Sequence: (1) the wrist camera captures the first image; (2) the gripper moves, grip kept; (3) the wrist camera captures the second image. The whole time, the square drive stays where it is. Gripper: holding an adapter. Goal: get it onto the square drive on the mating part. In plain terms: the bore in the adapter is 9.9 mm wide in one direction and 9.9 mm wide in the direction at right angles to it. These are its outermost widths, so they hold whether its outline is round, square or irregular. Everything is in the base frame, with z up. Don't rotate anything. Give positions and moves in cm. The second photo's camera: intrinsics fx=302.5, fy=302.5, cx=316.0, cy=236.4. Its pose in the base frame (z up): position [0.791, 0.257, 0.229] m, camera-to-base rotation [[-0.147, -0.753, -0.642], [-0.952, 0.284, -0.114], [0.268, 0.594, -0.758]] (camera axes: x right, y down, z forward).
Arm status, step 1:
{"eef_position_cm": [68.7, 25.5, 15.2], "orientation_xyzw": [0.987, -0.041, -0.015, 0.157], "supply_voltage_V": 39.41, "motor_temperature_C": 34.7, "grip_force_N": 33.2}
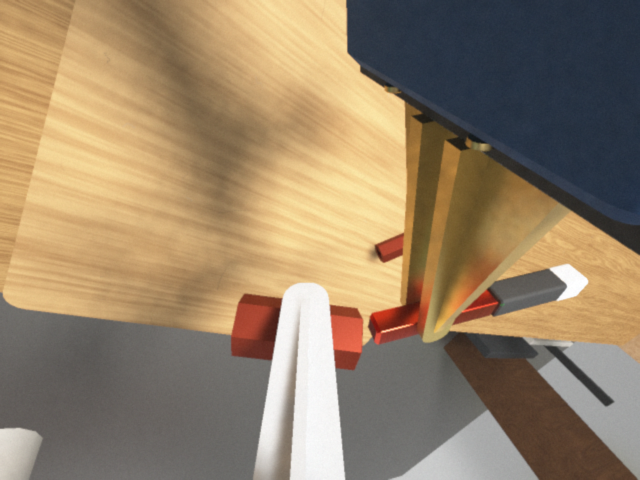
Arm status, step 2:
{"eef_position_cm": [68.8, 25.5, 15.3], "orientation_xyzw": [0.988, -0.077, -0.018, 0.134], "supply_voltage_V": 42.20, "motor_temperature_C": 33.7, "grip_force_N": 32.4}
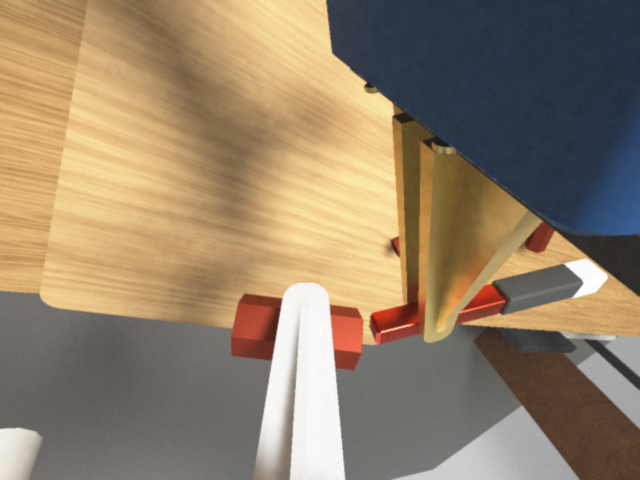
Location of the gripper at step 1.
[68.7, 25.5, 15.2]
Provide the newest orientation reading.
[0.988, -0.077, -0.018, 0.134]
